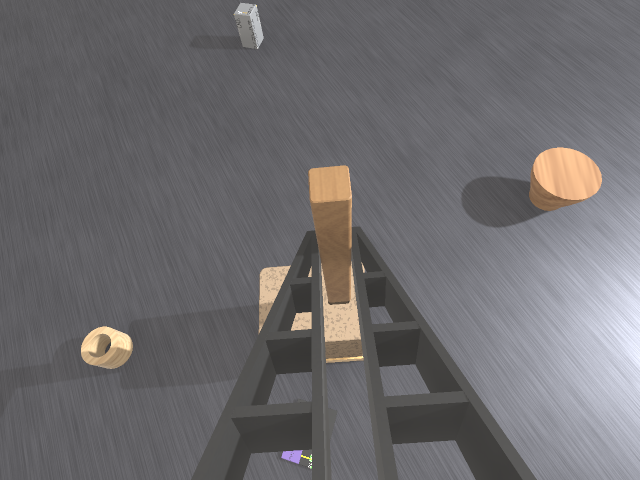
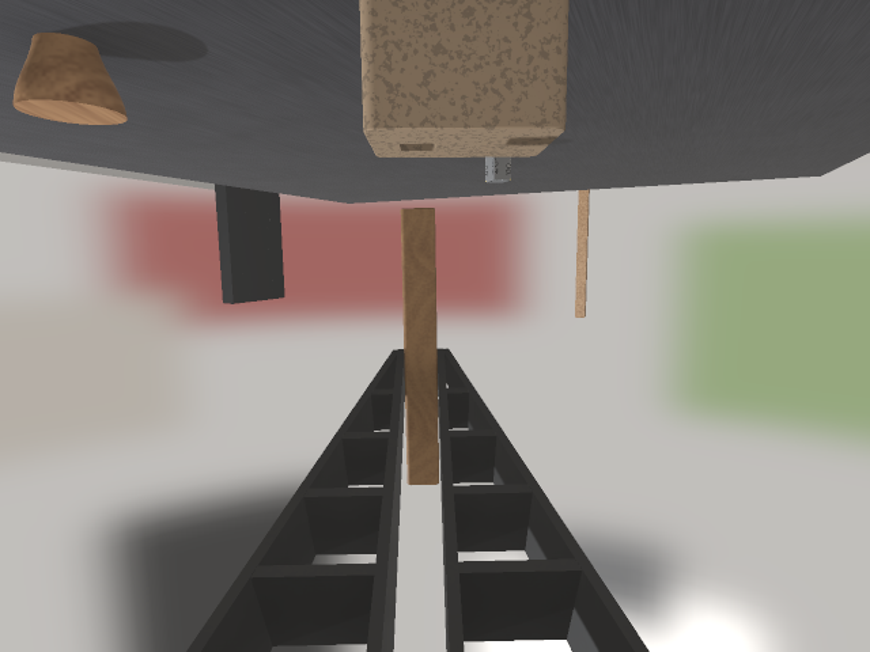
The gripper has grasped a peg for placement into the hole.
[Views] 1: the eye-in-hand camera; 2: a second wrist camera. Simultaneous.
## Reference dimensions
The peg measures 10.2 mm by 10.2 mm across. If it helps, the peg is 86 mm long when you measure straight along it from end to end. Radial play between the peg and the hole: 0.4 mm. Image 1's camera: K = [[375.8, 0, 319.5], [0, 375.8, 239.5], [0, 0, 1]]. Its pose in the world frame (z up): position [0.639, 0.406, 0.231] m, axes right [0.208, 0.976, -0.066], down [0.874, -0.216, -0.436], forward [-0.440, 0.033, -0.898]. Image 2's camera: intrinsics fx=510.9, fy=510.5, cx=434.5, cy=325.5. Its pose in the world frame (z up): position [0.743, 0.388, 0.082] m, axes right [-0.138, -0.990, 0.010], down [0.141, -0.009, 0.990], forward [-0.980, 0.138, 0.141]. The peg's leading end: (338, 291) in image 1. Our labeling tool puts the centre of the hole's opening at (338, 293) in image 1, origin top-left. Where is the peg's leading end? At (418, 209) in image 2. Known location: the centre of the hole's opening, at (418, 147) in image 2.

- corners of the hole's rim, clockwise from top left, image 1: (326, 284), (348, 282), (350, 303), (328, 305)
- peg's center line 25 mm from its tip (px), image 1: (337, 271)
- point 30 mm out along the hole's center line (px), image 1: (336, 272)
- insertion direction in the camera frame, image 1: [0.07, 0.44, 0.90]
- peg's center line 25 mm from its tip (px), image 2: (419, 292)
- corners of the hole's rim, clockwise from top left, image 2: (399, 143), (436, 143), (435, 150), (401, 151)
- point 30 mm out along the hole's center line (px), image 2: (419, 246)
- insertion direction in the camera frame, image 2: [-0.01, -0.99, -0.14]
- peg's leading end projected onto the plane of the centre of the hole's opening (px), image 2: (417, 144)
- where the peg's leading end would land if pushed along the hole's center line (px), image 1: (339, 303)
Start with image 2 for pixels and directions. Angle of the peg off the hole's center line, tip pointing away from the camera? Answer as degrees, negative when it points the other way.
0
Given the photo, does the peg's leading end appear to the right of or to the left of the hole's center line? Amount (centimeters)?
0.03 cm left
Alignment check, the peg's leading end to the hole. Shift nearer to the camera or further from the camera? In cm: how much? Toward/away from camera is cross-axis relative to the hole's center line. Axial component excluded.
0.49 cm further
